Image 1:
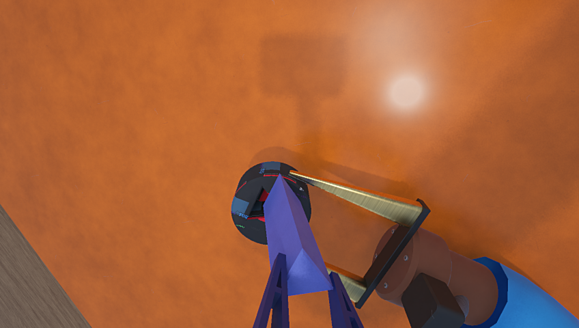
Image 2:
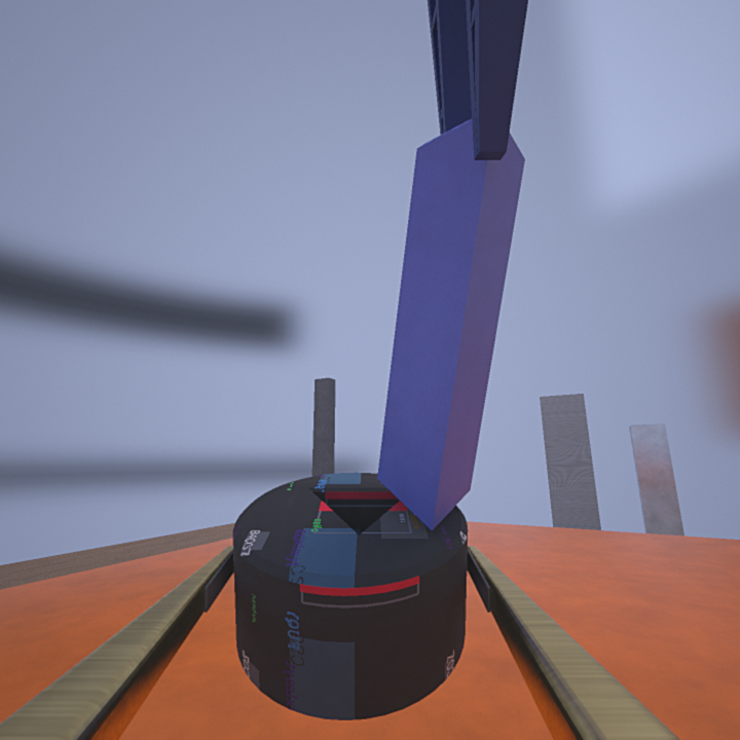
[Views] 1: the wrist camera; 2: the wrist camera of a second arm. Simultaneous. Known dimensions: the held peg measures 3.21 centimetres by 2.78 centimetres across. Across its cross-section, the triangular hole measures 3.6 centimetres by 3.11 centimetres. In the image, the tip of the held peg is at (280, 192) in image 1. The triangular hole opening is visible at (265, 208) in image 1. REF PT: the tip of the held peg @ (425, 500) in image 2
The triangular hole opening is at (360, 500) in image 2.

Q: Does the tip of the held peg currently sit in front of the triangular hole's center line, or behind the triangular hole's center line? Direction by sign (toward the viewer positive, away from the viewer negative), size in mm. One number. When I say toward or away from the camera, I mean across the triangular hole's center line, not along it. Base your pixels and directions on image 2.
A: 4.7
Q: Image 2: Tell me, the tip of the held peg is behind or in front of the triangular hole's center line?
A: in front
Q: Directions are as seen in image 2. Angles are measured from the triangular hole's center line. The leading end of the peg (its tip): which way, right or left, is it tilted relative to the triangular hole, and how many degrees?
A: Left, 7°
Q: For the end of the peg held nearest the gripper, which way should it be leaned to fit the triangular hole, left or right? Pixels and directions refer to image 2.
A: left
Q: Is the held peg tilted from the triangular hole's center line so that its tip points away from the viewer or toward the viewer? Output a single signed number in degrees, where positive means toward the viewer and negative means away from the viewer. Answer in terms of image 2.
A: -5
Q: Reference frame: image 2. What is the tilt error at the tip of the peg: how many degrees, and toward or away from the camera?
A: 5° away from the camera
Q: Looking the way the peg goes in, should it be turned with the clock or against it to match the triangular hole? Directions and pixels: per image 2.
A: Against it
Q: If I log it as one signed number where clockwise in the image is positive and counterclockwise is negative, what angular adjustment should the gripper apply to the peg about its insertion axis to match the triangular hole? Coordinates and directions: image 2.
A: -3°
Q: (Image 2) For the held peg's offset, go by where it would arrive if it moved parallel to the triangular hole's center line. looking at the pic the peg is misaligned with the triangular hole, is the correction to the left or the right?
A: to the left
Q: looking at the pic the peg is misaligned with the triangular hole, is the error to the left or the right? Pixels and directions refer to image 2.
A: to the right
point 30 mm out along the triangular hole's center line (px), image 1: (262, 228)
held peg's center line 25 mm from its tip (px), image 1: (284, 206)
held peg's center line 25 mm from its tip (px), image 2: (436, 426)
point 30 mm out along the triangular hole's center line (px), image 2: (360, 413)
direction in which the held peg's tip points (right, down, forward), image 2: [-0.11, 0.98, 0.17]
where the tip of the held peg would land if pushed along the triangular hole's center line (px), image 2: (425, 508)
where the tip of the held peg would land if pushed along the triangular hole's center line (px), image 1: (281, 191)
